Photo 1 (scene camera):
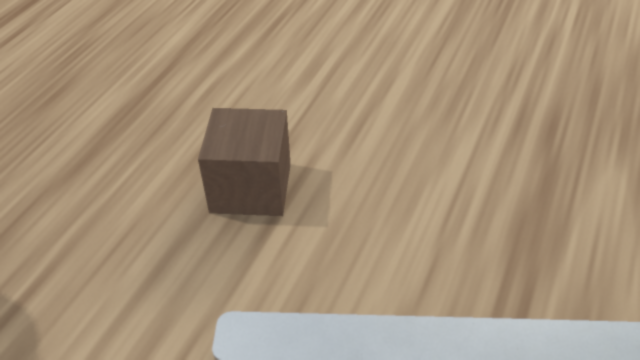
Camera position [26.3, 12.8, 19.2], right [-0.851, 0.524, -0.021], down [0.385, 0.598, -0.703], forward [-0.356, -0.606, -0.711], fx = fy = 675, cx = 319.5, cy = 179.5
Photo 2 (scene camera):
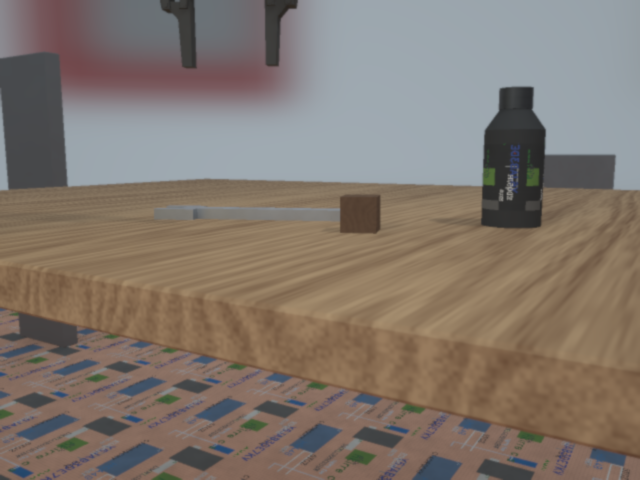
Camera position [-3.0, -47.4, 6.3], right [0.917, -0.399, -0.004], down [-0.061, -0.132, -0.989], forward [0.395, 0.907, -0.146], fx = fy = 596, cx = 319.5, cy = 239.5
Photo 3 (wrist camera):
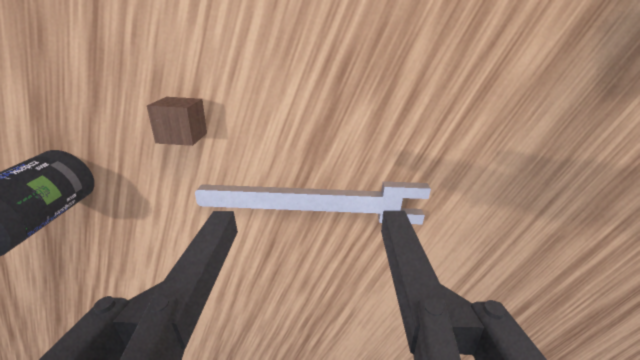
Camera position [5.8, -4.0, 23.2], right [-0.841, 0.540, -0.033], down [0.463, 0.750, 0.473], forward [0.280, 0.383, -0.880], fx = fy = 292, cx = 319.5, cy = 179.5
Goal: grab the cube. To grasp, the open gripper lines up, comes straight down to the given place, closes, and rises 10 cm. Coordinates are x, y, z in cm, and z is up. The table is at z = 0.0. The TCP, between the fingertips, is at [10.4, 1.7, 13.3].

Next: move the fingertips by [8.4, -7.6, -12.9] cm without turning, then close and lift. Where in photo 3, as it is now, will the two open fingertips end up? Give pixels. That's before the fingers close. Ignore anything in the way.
[138, 102] and [214, 100]

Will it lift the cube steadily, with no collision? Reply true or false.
true
